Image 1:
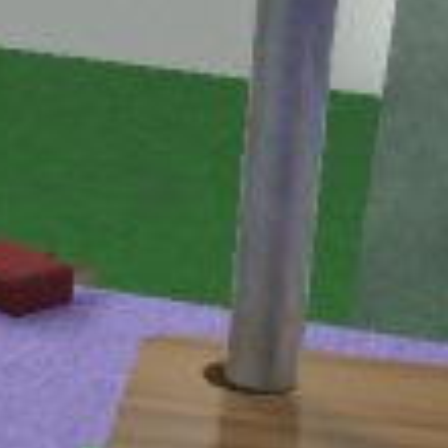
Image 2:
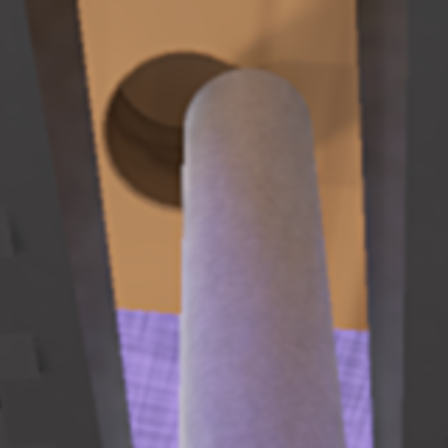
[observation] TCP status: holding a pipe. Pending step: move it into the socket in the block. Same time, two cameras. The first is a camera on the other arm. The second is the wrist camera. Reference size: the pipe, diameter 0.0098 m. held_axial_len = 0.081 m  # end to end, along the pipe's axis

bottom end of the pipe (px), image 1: (262, 376)
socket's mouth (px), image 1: (250, 377)
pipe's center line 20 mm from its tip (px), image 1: (275, 229)
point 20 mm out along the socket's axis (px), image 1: (267, 233)
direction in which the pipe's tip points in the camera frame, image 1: [-0.04, 0.92, 0.38]
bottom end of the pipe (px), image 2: (248, 131)
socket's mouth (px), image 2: (186, 134)
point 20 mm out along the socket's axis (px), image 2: (188, 257)
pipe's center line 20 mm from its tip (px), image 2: (254, 263)
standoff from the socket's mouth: 1.9 mm
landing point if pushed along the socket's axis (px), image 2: (247, 120)
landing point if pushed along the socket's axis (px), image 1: (260, 390)
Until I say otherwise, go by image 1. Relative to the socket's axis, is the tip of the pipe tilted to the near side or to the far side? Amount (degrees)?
0.6° to the near side
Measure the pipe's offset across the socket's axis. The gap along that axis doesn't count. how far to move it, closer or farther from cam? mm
farther, 4.6 mm
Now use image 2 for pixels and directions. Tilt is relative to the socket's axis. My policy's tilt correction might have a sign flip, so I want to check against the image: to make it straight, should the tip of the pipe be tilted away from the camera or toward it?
The tip should be tilted away from the camera.
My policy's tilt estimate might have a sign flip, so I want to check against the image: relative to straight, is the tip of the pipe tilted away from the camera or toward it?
The tip is tilted toward the camera.
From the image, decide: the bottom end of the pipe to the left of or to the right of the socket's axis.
right
